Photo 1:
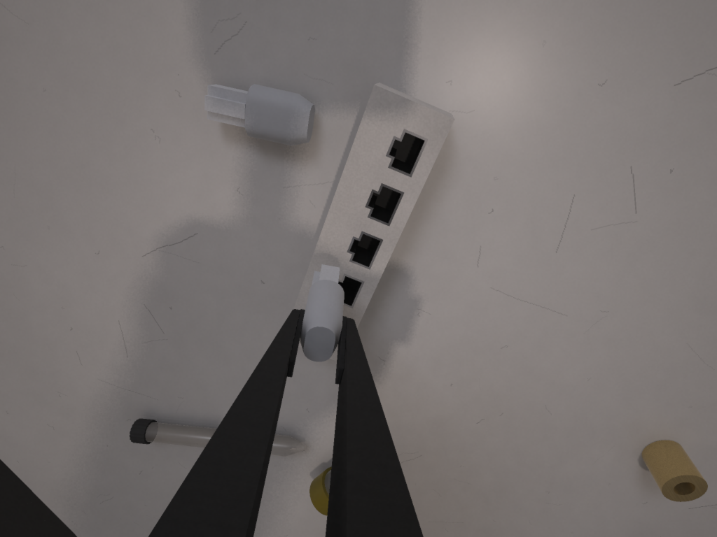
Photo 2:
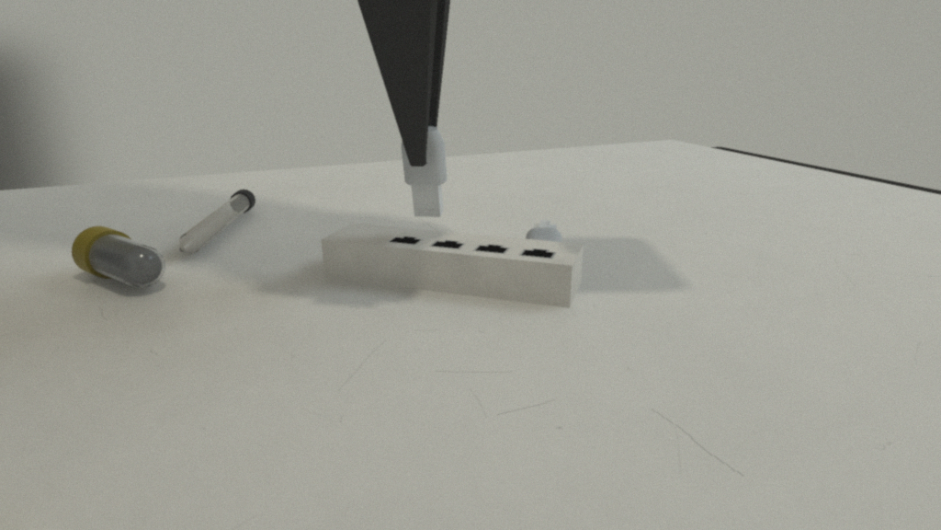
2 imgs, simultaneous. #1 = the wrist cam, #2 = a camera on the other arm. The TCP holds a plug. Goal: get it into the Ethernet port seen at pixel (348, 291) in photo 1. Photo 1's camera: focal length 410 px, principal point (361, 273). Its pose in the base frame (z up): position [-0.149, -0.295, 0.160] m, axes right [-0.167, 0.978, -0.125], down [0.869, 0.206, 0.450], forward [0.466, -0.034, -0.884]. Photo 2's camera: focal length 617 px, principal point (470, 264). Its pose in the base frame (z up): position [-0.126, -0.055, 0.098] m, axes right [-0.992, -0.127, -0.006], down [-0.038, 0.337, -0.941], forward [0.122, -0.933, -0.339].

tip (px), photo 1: (328, 278)
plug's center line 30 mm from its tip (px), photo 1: (321, 328)
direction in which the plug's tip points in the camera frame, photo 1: [0.00, -0.50, 0.87]
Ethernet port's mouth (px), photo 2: (405, 240)
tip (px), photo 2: (429, 214)
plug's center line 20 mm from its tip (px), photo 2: (425, 170)
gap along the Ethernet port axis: 10.2 mm
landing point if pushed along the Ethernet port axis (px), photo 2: (429, 236)
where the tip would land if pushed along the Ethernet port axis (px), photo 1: (333, 267)
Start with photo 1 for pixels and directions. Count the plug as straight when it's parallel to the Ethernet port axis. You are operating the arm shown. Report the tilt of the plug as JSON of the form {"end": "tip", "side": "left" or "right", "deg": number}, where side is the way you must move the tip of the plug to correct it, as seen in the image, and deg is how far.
{"end": "tip", "side": "right", "deg": 7.8}
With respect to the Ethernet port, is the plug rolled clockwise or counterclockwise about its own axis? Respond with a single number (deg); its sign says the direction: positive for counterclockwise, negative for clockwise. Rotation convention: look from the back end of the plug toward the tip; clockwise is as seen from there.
9.1
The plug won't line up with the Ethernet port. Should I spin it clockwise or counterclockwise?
Spin it 9.1° clockwise.
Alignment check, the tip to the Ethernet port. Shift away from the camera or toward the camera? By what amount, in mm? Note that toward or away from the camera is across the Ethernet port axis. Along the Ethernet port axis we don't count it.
away, 8.0 mm
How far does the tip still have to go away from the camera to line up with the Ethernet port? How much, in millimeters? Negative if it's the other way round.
8.0
